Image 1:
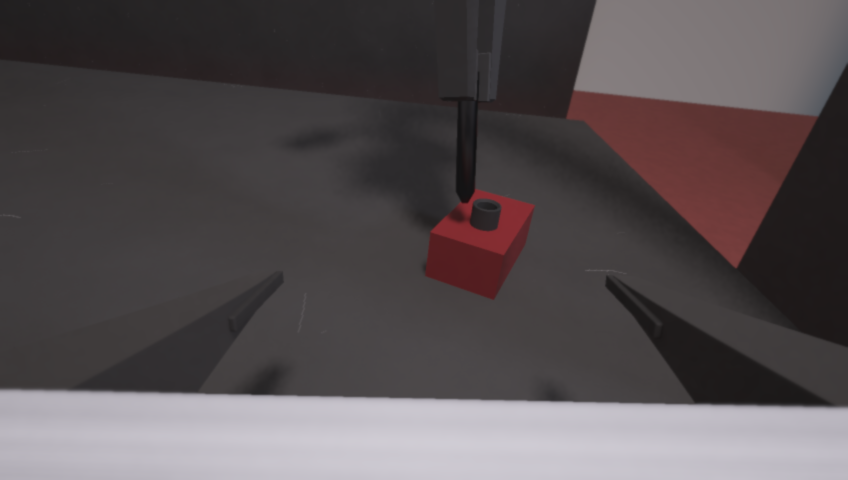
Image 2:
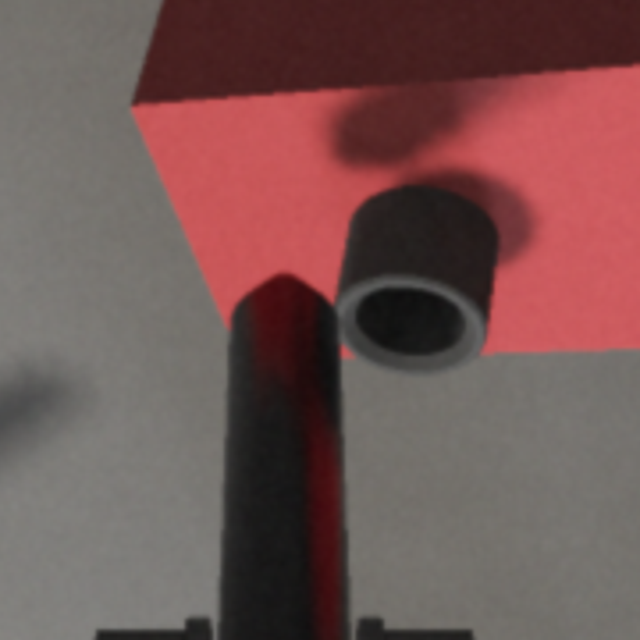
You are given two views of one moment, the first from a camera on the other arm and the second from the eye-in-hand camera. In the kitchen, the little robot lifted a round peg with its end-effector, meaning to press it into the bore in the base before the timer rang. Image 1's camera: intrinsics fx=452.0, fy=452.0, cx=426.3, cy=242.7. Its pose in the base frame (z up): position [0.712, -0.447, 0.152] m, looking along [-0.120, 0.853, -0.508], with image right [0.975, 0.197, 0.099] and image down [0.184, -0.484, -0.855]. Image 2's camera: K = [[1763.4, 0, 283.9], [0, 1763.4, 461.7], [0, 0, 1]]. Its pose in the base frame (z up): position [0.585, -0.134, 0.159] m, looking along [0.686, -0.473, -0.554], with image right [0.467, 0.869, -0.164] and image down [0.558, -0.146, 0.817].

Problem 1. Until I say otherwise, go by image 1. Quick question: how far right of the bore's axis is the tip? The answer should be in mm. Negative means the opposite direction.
-12.6
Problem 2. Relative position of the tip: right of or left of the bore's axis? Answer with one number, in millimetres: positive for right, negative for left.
-12.6
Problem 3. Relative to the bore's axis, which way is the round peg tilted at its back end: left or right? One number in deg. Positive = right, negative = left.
-7.4
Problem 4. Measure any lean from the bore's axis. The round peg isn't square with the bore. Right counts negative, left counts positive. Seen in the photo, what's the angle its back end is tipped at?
7.4°
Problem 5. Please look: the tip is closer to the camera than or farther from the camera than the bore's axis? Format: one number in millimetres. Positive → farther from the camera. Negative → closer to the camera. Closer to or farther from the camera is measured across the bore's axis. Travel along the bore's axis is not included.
-7.6
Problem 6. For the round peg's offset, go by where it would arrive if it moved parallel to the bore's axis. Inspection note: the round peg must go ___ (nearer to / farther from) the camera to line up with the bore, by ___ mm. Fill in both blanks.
Farther from, 7.6 mm
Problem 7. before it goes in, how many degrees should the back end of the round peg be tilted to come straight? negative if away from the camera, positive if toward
+15.1°
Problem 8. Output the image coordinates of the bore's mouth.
(487, 204)
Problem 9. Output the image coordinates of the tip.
(464, 203)
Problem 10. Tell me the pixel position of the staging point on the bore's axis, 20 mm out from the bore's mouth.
(493, 171)
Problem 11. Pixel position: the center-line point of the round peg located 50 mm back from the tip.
(467, 109)
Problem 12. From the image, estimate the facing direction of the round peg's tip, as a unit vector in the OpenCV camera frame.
[-0.01, 0.97, 0.25]
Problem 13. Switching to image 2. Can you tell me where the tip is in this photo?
(284, 286)
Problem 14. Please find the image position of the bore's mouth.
(408, 330)
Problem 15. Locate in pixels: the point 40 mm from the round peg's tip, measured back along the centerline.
(284, 565)
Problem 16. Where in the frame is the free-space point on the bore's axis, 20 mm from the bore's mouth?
(383, 486)
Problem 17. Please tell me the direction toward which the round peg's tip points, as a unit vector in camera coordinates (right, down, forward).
[0.00, -0.67, 0.74]
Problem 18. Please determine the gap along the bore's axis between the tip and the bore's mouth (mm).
2.1 mm
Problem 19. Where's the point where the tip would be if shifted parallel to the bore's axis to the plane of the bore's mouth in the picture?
(287, 270)
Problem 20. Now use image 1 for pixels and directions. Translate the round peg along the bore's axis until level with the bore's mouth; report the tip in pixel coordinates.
(464, 206)
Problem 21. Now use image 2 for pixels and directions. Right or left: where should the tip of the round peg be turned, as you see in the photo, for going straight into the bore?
right
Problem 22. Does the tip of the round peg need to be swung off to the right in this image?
Yes.
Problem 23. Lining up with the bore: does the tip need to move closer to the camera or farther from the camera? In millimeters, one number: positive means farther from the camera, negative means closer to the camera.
6.0
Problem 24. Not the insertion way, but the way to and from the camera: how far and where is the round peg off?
6.0 mm too close to the camera
